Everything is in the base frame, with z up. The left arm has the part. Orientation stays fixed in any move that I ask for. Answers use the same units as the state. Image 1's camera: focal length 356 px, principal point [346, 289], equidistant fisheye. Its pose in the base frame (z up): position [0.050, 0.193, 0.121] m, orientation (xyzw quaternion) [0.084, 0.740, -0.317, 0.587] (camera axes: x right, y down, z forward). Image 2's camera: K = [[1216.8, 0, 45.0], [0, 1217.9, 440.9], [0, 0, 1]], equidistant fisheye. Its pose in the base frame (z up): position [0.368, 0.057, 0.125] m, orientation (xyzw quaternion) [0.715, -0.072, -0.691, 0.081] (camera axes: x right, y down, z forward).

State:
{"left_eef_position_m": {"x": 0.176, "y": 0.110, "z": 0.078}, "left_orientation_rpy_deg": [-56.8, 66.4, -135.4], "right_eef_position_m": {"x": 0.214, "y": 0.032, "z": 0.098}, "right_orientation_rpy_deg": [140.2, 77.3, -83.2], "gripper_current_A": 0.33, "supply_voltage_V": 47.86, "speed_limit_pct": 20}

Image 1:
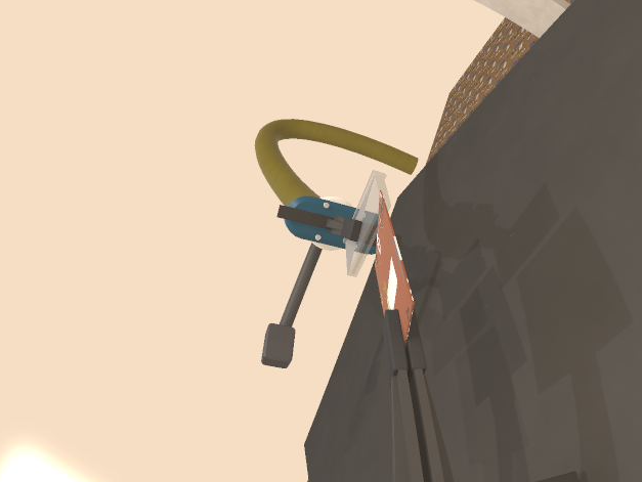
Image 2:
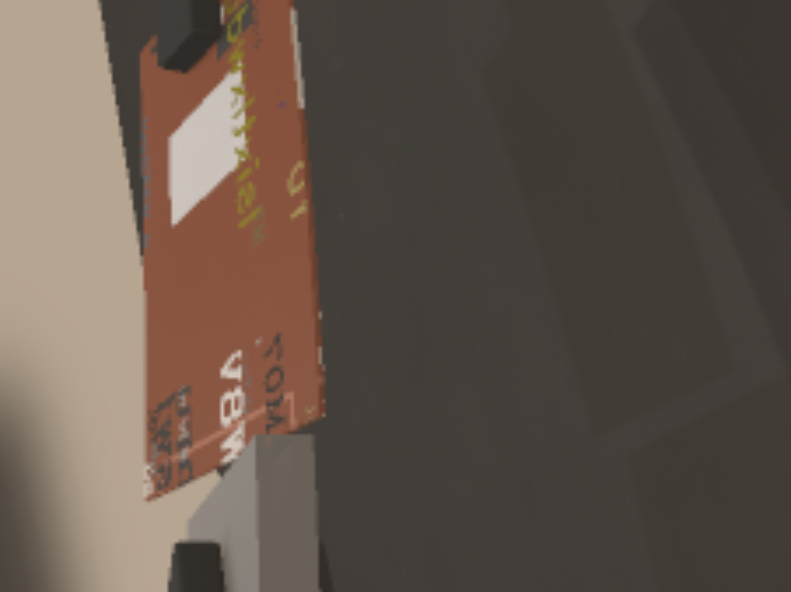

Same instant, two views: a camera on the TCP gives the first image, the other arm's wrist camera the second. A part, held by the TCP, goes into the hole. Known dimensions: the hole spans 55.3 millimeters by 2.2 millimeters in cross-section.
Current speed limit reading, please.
20%
